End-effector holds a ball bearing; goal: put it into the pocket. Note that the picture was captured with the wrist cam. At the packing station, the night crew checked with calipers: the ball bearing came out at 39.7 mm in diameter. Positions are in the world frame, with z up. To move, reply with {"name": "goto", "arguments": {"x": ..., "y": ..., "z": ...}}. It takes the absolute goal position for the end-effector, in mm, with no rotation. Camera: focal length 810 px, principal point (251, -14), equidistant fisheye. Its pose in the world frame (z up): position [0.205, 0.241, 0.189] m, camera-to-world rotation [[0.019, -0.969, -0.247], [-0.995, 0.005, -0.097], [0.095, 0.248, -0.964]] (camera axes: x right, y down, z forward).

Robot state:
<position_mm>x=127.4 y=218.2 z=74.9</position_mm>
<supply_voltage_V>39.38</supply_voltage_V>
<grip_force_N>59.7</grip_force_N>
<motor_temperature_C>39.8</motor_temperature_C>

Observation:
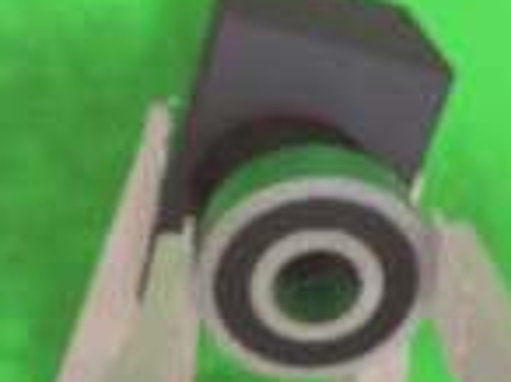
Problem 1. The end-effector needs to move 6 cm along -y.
{"name": "goto", "arguments": {"x": 127.4, "y": 158.2, "z": 74.9}}
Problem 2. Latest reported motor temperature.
39.8 C
